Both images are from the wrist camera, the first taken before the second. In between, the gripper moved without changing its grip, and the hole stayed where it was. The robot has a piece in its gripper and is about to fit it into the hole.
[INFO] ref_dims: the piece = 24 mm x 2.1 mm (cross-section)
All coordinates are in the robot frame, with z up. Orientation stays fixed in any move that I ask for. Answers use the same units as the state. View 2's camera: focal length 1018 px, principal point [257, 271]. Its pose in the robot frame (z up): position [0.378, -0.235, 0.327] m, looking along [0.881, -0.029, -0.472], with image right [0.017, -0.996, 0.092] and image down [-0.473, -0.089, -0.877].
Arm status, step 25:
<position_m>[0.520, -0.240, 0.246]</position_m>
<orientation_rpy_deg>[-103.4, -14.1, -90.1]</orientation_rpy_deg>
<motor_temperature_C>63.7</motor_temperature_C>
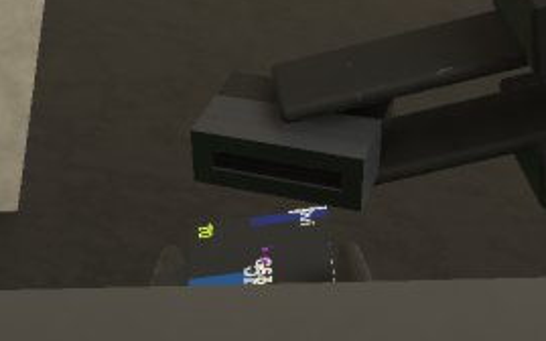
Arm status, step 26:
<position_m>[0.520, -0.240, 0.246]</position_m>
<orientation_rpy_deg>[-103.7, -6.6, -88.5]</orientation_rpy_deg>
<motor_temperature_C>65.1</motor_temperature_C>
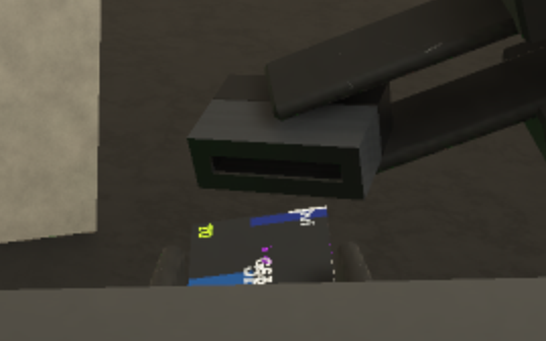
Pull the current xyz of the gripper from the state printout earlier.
[0.520, -0.240, 0.246]

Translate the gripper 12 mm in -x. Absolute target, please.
[0.508, -0.240, 0.246]

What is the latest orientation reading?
[-103.7, -6.6, -88.5]
